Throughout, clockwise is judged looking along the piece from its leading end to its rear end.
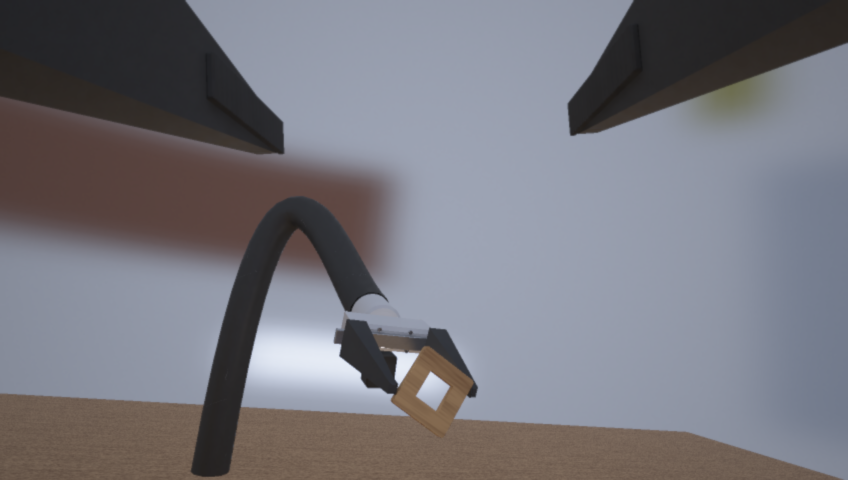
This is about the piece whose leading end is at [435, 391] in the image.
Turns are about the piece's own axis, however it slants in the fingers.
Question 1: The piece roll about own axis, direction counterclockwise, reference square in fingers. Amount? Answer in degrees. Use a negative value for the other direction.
-30
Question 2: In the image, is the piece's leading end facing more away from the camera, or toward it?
toward
